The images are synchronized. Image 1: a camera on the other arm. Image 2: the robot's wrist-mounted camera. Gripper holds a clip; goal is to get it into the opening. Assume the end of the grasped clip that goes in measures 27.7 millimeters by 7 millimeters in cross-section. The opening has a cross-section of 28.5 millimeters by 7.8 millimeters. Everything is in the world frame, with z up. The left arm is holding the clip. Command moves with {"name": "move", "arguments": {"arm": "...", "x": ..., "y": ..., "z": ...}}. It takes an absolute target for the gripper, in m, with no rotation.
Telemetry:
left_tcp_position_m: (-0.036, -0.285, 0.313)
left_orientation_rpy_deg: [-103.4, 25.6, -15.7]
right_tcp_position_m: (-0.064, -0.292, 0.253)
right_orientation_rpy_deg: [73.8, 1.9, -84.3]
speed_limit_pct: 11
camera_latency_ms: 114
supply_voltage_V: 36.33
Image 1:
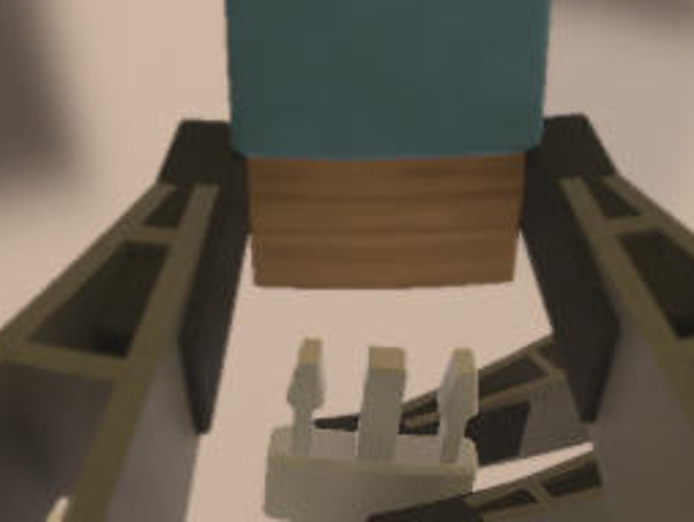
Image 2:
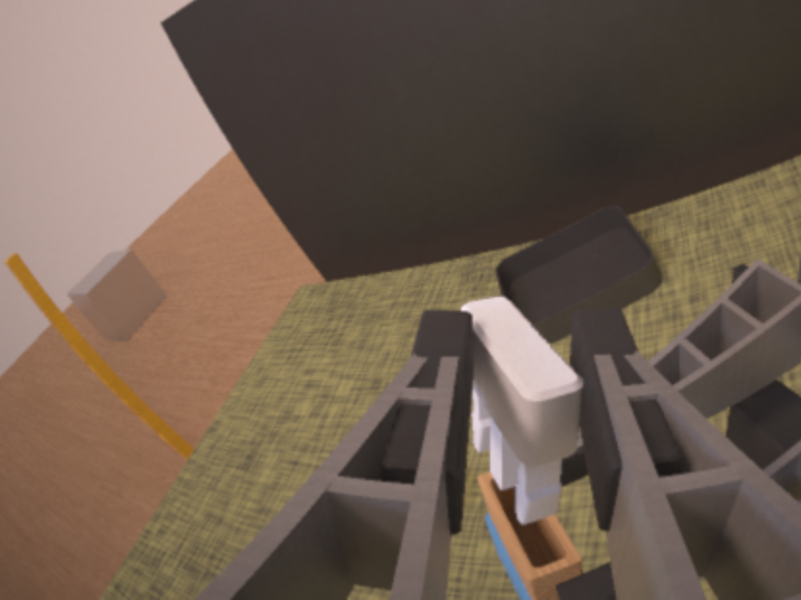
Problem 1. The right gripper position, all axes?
(-0.064, -0.292, 0.253)
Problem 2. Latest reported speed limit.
11%
